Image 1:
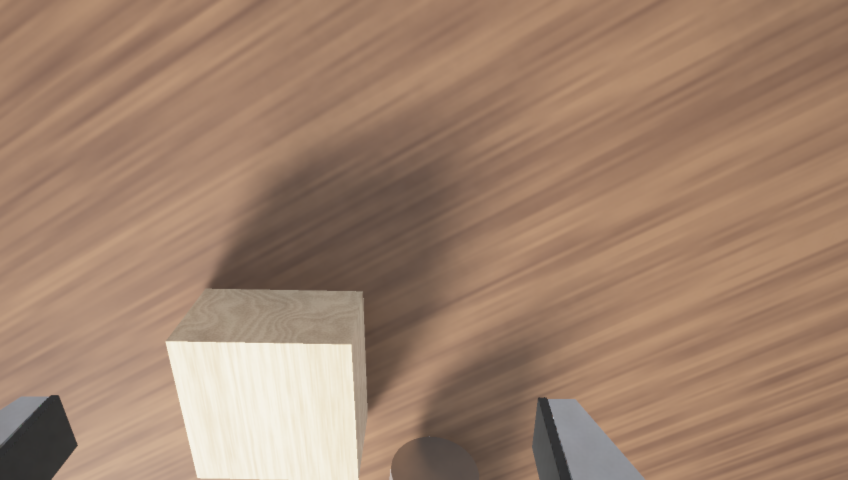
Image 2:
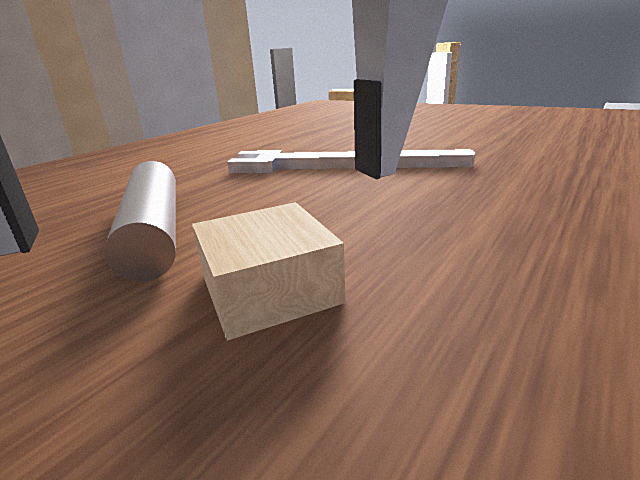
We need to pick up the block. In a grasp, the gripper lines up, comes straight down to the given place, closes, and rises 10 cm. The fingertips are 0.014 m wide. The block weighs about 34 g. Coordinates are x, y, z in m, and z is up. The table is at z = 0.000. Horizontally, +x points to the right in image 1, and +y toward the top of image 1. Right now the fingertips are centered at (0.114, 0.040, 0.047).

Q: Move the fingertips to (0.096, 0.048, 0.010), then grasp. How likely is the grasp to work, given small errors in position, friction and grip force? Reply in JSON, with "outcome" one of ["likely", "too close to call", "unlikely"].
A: {"outcome": "too close to call"}
